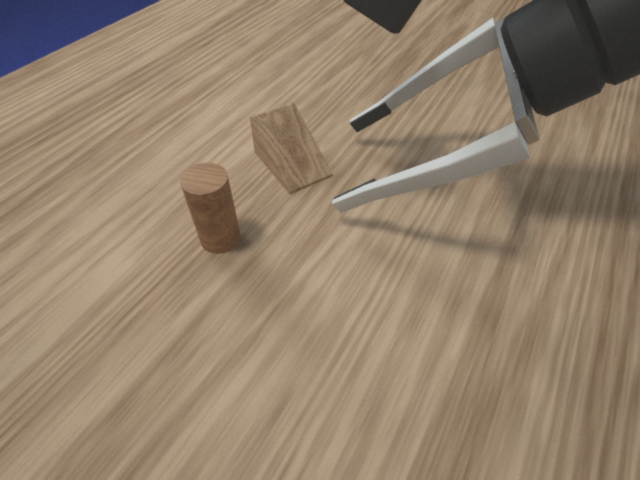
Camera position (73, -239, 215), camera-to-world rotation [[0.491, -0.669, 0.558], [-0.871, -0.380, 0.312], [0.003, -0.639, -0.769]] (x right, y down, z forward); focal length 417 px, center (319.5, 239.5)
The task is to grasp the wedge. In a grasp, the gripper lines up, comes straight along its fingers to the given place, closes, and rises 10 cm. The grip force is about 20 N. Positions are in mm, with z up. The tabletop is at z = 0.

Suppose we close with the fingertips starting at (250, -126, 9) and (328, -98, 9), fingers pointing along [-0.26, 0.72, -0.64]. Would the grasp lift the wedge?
No.

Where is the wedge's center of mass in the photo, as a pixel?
(286, 146)
